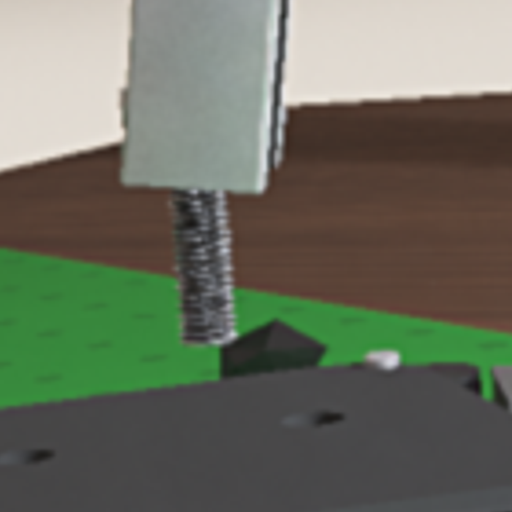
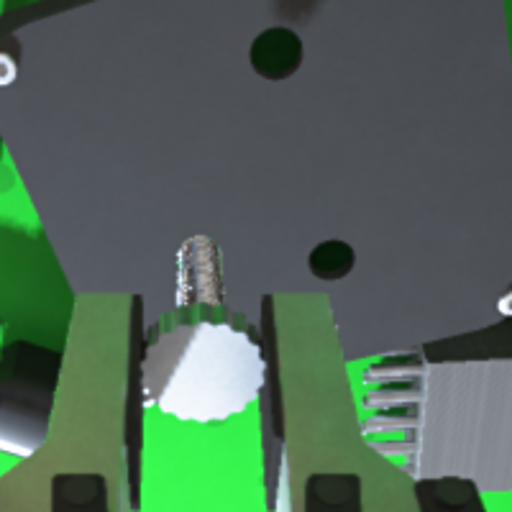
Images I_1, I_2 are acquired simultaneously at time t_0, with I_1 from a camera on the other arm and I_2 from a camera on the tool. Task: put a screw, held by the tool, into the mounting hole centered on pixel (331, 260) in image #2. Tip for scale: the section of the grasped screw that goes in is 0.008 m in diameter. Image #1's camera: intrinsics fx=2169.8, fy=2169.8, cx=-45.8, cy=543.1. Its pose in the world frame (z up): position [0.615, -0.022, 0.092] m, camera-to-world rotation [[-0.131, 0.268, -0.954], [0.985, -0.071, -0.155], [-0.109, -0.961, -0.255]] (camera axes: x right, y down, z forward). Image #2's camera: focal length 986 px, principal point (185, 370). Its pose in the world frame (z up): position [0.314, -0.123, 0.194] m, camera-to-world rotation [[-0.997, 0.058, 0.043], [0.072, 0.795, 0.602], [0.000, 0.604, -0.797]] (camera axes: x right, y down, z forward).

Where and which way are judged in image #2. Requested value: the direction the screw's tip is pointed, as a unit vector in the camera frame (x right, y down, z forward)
[0.00, -0.61, 0.79]
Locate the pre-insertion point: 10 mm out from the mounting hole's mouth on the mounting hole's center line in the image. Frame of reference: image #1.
(308, 353)
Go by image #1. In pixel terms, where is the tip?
(208, 341)
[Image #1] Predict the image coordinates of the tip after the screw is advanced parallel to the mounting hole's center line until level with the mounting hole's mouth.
(218, 466)
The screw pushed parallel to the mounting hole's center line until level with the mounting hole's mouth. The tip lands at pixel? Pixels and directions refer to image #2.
(198, 207)
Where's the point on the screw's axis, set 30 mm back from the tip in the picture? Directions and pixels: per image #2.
(202, 353)
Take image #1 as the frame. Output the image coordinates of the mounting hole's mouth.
(313, 419)
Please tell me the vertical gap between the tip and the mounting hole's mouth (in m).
0.0179 m
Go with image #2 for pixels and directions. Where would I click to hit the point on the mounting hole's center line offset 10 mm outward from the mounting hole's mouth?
(337, 286)
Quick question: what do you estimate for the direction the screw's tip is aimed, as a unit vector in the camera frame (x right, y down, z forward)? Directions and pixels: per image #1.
[0.10, 0.96, 0.26]
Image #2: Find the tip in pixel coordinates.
(199, 254)
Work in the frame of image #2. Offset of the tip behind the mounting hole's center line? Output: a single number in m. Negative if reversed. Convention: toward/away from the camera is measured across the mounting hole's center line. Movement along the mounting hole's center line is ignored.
-0.0162
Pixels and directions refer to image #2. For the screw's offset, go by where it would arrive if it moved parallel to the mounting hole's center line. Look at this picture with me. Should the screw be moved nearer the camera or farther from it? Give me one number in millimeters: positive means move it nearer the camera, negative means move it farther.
-16.2 mm
